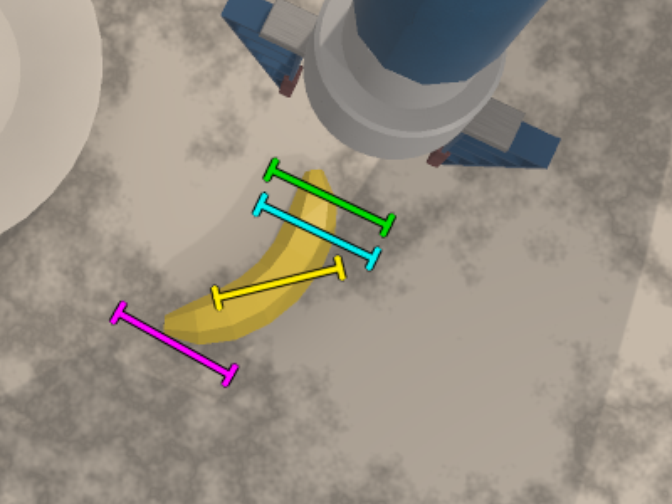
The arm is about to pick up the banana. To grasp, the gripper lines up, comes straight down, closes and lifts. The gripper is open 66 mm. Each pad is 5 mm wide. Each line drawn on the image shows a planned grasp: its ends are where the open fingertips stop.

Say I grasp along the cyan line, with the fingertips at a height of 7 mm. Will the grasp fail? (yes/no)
no
